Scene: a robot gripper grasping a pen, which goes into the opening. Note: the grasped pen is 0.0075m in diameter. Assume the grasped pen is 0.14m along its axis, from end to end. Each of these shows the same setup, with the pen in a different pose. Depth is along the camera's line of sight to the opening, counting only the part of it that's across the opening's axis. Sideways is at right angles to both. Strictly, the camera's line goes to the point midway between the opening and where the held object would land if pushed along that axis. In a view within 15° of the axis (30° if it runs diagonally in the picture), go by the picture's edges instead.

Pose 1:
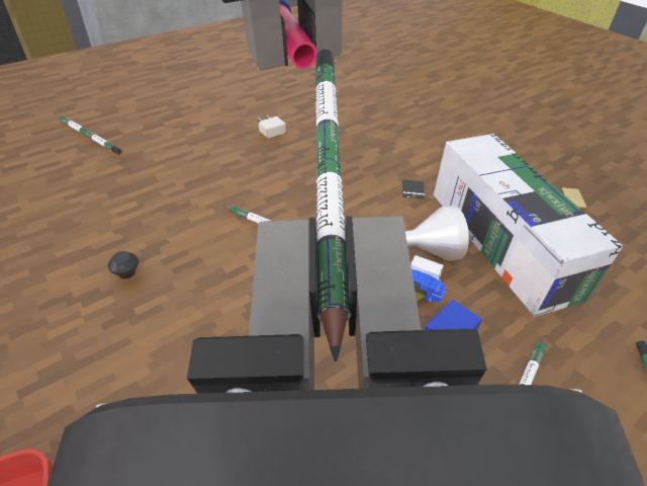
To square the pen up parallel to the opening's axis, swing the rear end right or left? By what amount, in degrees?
Right, 18°

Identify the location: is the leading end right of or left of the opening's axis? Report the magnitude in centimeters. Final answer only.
Right, 0.41 cm

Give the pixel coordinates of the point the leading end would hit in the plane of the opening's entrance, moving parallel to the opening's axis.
(312, 40)

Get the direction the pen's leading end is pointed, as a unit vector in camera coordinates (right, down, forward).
[-0.01, -0.73, 0.68]

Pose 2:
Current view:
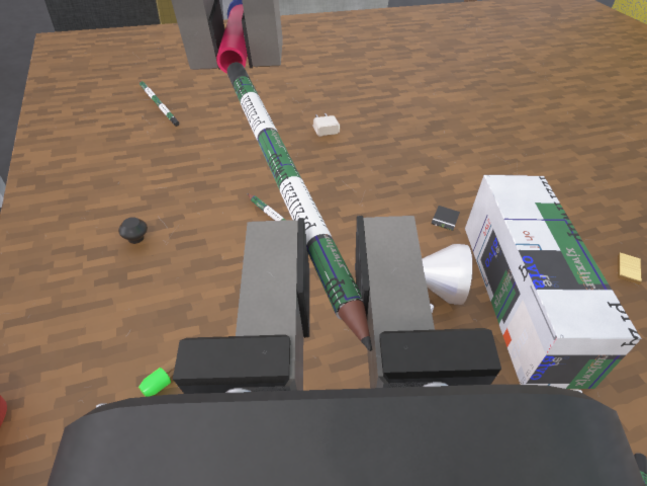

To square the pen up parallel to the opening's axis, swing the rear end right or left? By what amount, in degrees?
Left, 17°

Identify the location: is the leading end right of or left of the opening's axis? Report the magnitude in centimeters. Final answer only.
Right, 0.25 cm

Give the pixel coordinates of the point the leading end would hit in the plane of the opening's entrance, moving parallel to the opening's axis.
(237, 59)

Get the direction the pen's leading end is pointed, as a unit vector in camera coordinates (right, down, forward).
[-0.33, -0.67, 0.66]

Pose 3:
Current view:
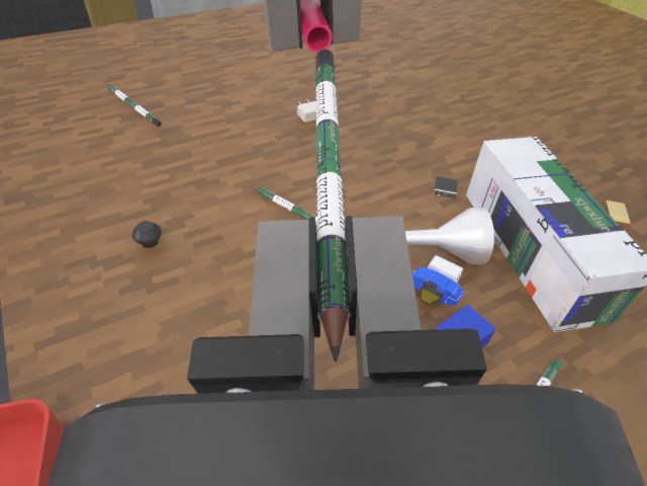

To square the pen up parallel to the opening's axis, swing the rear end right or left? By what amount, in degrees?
Right, 9°

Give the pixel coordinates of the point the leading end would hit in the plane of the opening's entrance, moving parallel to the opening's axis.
(318, 41)

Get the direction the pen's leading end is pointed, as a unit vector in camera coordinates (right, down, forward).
[-0.01, -0.73, 0.68]

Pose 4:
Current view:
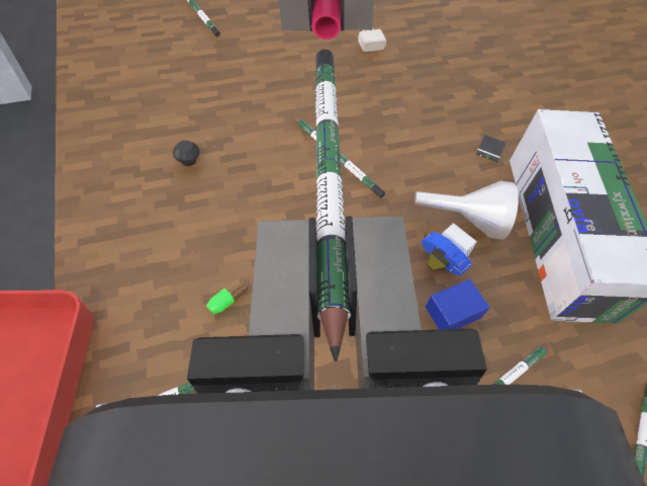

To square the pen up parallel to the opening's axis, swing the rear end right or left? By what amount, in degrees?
Left, 2°

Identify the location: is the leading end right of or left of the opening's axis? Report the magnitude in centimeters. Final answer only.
0.00 cm

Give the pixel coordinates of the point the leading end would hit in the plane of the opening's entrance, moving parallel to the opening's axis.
(325, 31)

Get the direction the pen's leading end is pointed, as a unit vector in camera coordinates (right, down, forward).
[-0.01, -0.73, 0.68]

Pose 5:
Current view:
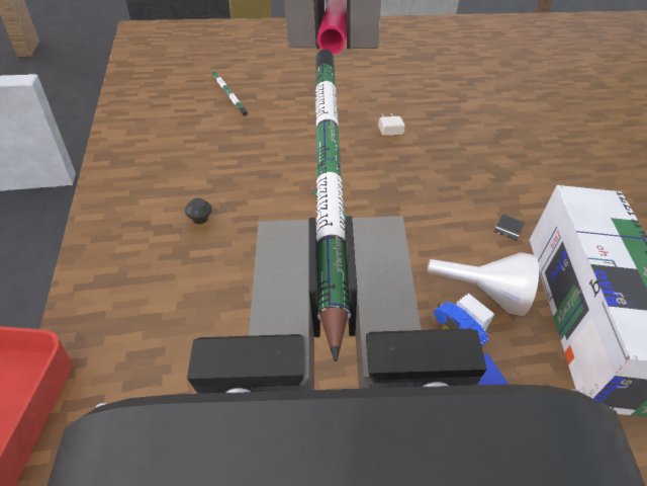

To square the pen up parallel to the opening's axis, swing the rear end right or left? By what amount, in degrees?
Left, 7°

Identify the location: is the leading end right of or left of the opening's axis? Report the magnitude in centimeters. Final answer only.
Left, 0.11 cm

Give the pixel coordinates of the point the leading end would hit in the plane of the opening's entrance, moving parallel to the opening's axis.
(327, 44)

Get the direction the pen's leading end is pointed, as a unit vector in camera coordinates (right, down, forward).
[-0.01, -0.73, 0.68]

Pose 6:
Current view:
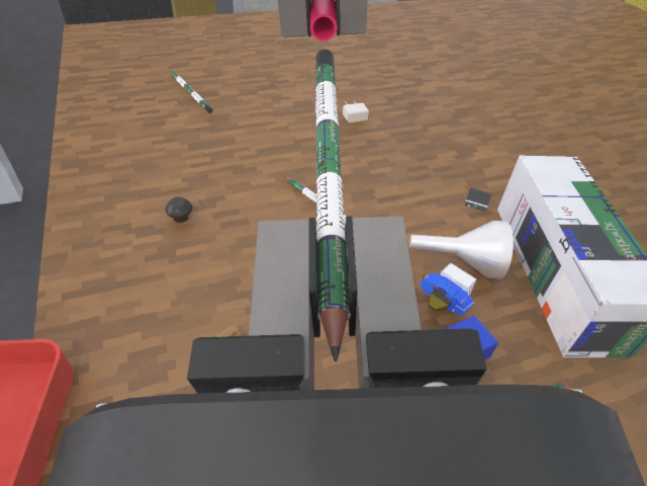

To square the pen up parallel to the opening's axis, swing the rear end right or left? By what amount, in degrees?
0°

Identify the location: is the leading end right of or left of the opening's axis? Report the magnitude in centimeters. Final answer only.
0.00 cm

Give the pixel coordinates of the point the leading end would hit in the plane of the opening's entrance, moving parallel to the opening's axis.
(323, 27)

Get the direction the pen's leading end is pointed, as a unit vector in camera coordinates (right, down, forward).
[-0.01, -0.73, 0.68]

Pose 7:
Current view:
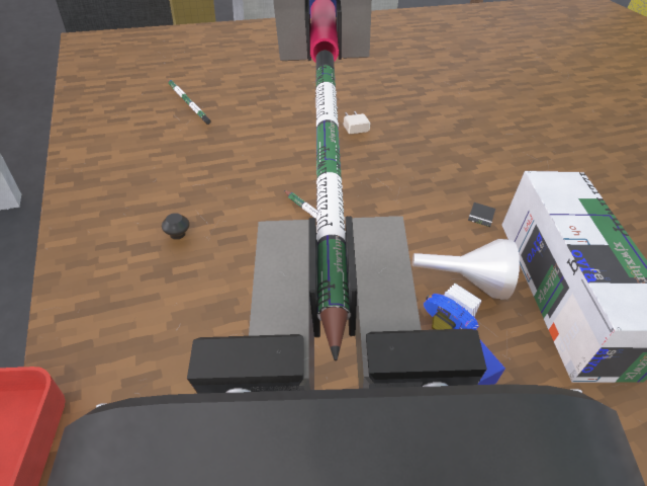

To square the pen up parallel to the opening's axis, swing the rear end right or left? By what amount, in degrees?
0°

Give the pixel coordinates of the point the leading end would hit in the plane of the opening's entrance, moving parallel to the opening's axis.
(324, 47)

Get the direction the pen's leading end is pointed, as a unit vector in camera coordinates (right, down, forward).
[-0.01, -0.73, 0.68]

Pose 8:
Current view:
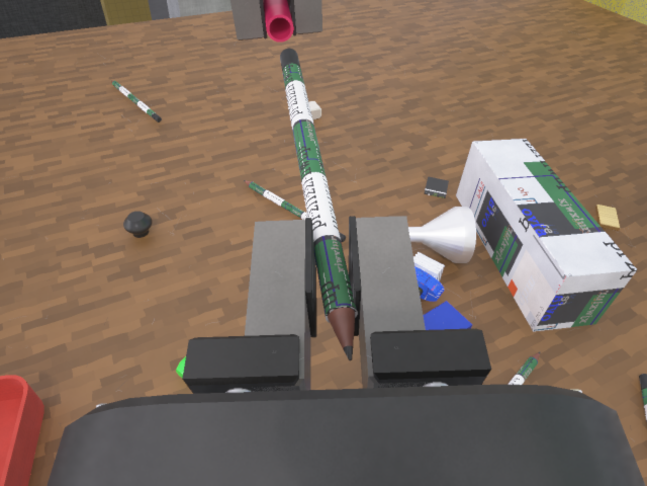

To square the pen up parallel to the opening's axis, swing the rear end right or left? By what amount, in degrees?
0°

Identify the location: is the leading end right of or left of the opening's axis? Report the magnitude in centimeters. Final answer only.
Right, 0.14 cm

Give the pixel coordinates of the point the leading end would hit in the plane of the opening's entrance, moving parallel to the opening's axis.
(283, 28)

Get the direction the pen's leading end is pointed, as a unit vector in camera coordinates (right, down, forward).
[-0.14, -0.73, 0.66]
